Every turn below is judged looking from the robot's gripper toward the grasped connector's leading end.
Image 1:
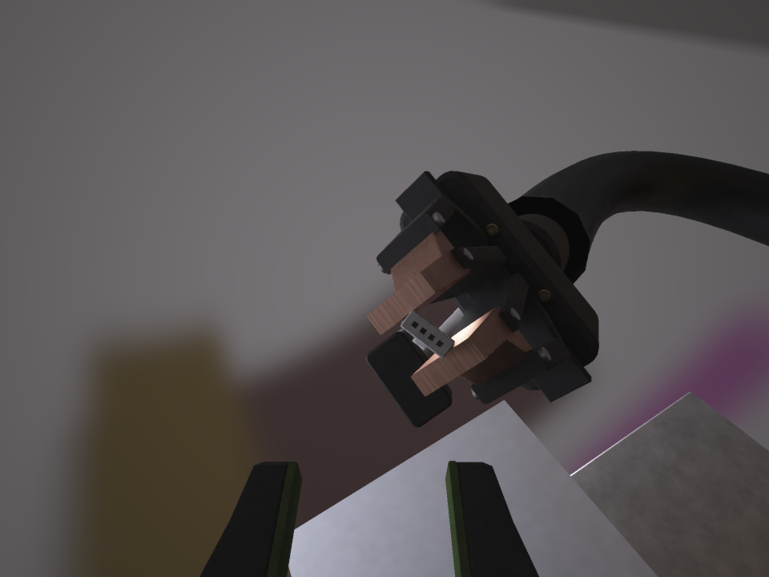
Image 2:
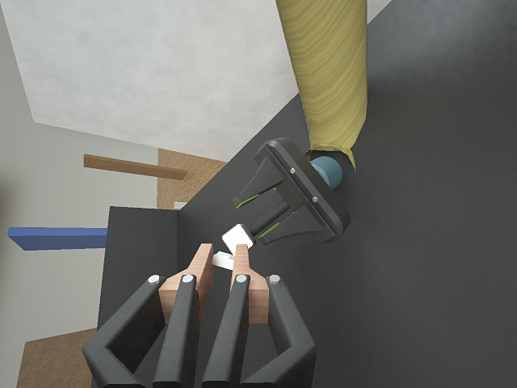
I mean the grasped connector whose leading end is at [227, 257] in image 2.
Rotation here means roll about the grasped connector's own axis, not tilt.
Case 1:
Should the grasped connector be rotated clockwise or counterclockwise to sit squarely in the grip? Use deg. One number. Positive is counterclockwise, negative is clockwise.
16
